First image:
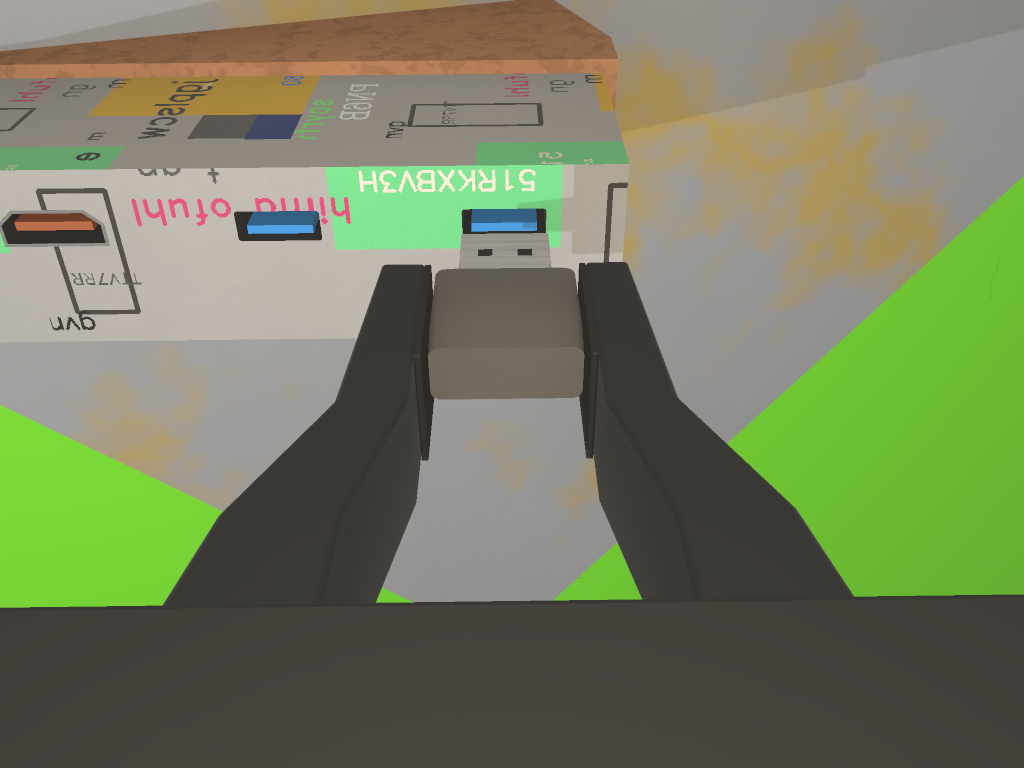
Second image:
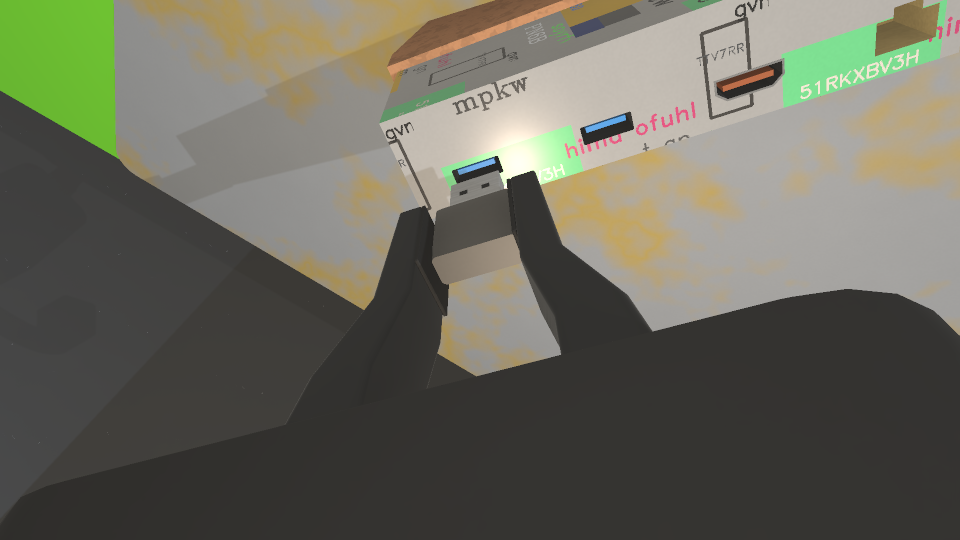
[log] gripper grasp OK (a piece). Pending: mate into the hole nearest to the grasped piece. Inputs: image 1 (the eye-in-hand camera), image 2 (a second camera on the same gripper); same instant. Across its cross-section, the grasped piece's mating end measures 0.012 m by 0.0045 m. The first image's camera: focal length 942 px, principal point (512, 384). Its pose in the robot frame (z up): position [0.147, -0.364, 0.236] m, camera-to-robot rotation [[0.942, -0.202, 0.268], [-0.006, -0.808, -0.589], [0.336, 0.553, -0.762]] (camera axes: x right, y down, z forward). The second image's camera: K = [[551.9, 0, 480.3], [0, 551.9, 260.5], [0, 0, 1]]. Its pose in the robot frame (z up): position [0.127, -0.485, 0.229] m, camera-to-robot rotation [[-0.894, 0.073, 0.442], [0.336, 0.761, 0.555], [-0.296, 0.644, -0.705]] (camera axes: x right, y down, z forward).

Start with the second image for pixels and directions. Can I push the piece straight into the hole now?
Yes. It's lined up and straight, so push it straight in.
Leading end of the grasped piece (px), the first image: (504, 247)
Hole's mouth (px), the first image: (504, 223)
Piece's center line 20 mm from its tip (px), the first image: (505, 324)
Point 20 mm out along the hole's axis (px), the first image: (504, 294)
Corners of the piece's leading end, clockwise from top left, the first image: (461, 233), (548, 232), (547, 261), (462, 262)
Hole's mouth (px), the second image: (477, 171)
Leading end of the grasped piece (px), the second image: (477, 185)
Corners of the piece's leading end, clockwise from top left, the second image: (450, 185), (498, 169), (504, 185), (457, 200)
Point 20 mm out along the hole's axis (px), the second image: (478, 212)
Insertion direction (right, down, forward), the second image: [-0.01, -0.59, 0.81]
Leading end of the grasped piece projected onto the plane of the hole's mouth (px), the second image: (477, 171)
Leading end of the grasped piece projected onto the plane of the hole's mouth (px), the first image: (504, 223)
